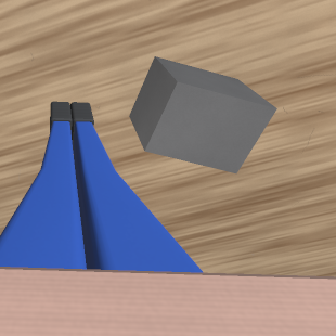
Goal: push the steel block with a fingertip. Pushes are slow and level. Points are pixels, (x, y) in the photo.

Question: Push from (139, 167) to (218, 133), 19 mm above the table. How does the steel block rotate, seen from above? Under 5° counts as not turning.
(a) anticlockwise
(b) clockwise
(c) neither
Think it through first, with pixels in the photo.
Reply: In the photo, it goes mostly right.
The center of mass is at (194, 112).
The push's line passes below the center of mass.
Pushing right, below the center of mass, turns it counterclockwise.
Answer: a
